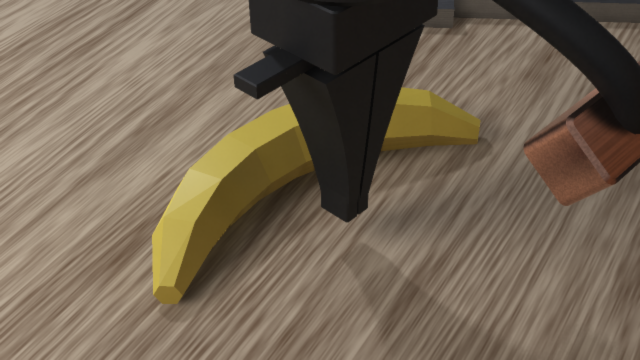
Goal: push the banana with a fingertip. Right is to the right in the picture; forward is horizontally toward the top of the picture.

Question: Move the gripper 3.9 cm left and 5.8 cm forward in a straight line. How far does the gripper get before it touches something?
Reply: About 3.0 cm
